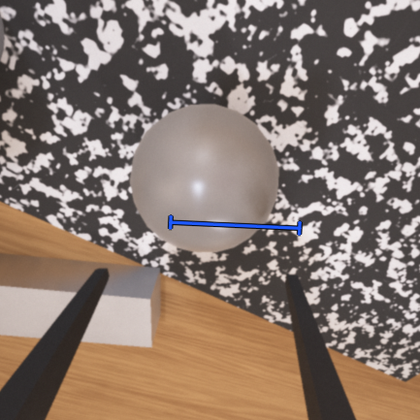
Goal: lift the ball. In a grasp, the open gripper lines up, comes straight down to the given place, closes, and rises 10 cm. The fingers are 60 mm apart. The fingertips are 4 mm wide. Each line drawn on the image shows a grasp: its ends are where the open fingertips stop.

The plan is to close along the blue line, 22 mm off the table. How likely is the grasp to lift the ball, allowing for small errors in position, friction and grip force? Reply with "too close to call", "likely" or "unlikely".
unlikely
